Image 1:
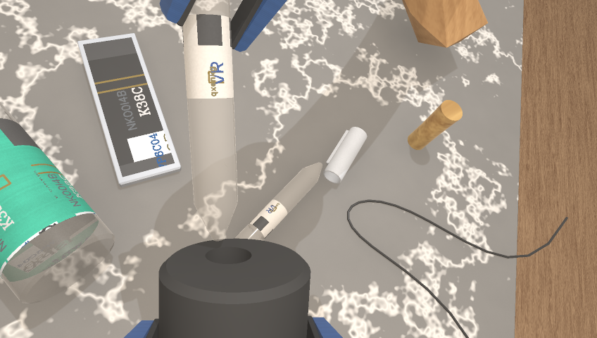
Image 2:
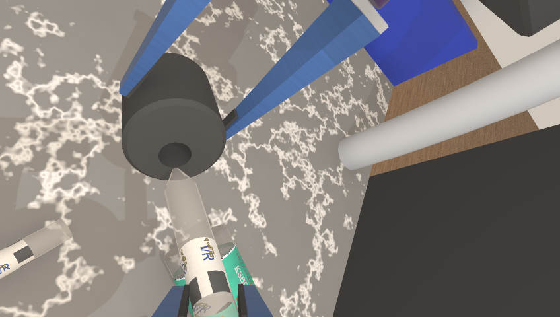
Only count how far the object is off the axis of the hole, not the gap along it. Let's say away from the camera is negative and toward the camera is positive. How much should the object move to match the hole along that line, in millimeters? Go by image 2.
+7 mm

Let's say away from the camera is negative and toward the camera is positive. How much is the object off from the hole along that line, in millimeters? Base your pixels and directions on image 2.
-7 mm

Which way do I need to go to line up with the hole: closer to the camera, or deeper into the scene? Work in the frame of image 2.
Closer to the camera.

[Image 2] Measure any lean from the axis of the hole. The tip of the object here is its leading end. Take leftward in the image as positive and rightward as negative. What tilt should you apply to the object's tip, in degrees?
-5°

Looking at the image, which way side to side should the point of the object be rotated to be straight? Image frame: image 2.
Right

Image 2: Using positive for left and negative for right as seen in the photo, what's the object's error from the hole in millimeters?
+1 mm
